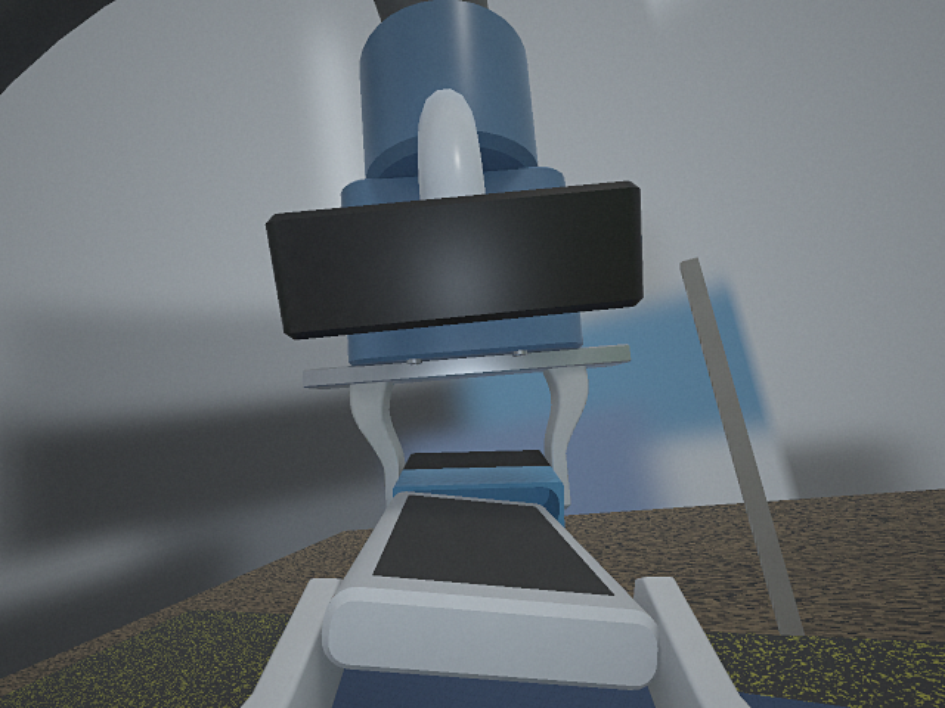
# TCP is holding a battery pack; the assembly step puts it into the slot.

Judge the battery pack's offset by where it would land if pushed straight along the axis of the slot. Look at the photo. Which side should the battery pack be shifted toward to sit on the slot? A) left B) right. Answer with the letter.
B
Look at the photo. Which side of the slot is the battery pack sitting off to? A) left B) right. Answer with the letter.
A
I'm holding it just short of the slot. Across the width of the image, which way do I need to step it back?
To the right.
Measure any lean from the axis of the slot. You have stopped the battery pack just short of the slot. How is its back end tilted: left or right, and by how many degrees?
Right, 3.0°
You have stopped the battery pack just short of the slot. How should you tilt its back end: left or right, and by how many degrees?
Left, 3.0°
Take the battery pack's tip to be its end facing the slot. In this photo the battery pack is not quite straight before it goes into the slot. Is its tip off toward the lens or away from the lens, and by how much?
Away from the lens, 8.6°
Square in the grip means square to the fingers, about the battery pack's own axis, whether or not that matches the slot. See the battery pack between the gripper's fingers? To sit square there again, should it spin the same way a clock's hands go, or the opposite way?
It should spin the opposite way to a clock's hands, by 6.8°.
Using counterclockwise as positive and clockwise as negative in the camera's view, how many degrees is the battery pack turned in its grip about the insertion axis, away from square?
-6.8°
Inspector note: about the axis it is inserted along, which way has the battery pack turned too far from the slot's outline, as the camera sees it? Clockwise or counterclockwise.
clockwise
